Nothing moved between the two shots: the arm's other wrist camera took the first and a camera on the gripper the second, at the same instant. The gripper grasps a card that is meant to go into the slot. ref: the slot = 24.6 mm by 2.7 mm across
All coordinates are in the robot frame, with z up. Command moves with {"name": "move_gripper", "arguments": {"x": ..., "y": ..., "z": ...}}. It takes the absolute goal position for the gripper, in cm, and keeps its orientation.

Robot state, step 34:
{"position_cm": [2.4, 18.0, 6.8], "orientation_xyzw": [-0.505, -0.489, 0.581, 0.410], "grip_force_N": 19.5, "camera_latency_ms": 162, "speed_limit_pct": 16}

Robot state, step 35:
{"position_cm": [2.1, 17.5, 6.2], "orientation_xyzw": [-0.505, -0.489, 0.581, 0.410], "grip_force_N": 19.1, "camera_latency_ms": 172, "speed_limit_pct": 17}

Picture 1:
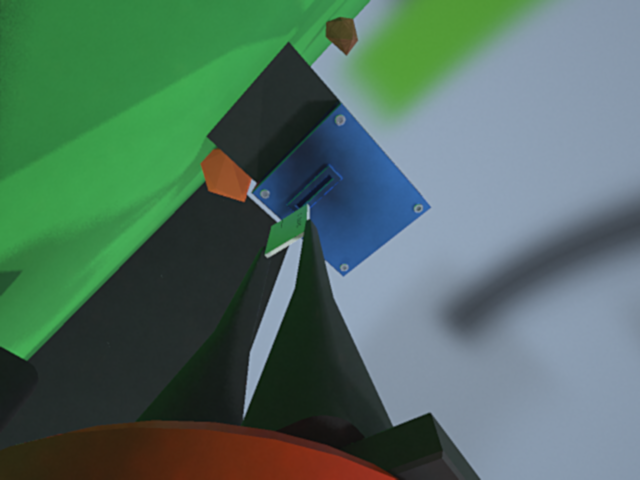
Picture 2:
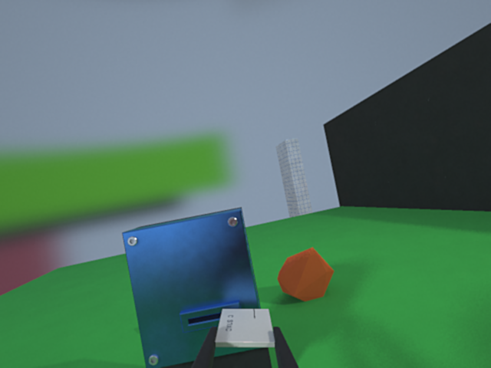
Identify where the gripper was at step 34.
[2.4, 18.0, 6.8]
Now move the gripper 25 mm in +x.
{"name": "move_gripper", "arguments": {"x": 4.6, "y": 17.5, "z": 6.2}}
